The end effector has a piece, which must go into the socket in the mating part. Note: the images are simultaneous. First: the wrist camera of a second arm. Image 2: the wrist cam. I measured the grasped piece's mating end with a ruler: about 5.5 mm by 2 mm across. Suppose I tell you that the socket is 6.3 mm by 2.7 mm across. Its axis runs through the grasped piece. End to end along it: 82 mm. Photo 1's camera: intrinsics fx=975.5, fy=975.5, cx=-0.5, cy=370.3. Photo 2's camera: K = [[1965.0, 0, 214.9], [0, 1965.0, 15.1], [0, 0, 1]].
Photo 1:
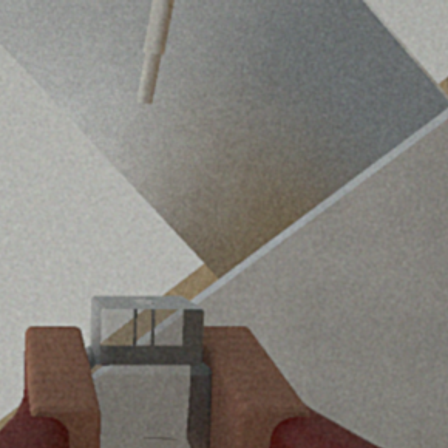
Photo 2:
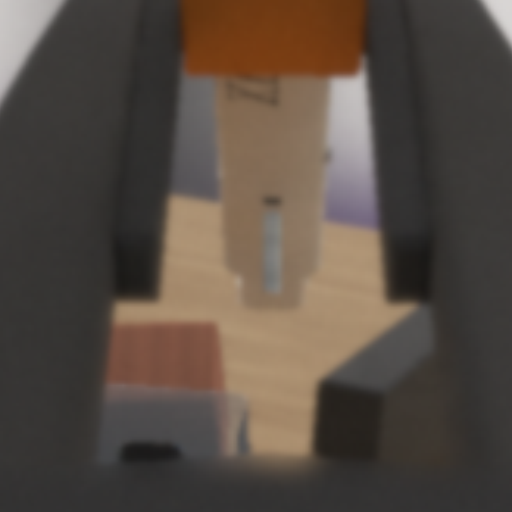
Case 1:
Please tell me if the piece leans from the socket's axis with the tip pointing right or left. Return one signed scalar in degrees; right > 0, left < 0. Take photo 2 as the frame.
7
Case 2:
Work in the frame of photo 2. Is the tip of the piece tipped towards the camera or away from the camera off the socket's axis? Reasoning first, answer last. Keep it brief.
If it were straight, the piece would be seen about 32° from end-on
It's seen about 22° from end-on
Its tail end leans 32 - 22 = 10° towards the camera, so its tip points away from the camera
Answer: Away
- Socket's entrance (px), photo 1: x=144, y=301
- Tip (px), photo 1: x=144, y=102
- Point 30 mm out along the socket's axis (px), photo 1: x=150, y=98
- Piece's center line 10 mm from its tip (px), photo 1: x=157, y=34
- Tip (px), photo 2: x=272, y=299
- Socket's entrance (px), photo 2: x=151, y=456
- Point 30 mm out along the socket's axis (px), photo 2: x=189, y=291
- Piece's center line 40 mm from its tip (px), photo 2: x=272, y=62
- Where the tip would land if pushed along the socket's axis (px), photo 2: x=224, y=462
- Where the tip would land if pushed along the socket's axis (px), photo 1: x=139, y=296
